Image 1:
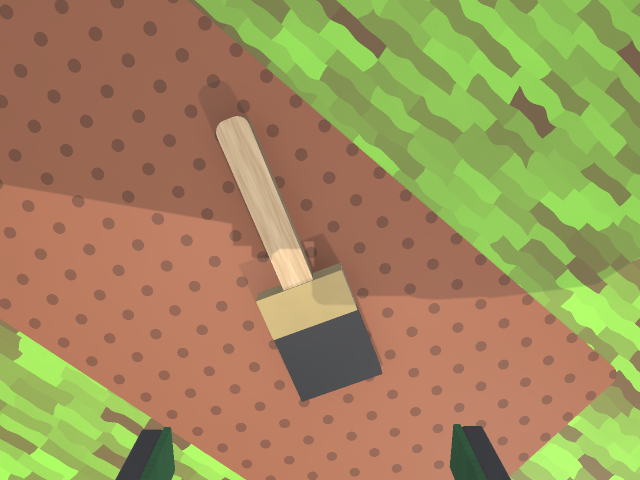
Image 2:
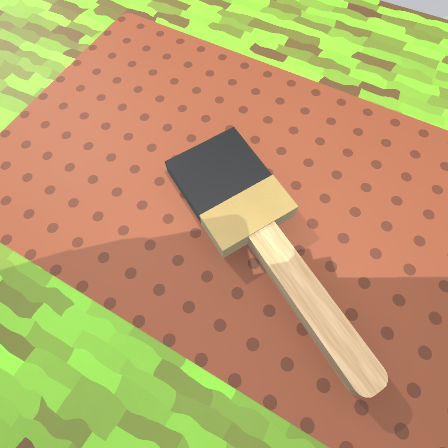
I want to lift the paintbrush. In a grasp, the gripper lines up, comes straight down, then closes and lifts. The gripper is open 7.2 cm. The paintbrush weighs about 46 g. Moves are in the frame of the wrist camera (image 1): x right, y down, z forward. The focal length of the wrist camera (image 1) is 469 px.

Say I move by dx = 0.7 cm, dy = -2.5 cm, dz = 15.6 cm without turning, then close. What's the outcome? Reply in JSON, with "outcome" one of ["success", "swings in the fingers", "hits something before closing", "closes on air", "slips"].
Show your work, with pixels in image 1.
Open fingertips: [268, 289] and [389, 288]
Their height above the table: 0.1 cm
Way in: a finger hits the paintbrush at [264, 306].
Answer: {"outcome": "hits something before closing"}
